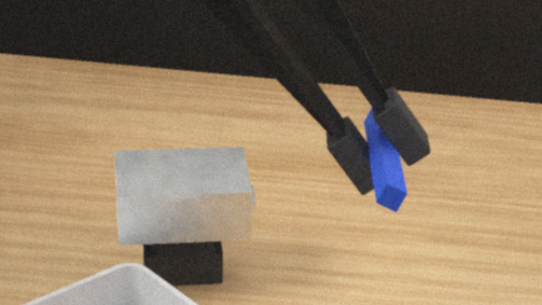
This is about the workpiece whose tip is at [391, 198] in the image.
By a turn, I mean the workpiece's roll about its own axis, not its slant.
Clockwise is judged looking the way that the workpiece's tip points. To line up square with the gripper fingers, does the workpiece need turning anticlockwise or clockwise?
anticlockwise
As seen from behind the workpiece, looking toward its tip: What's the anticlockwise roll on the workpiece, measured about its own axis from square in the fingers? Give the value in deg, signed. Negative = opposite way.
-28
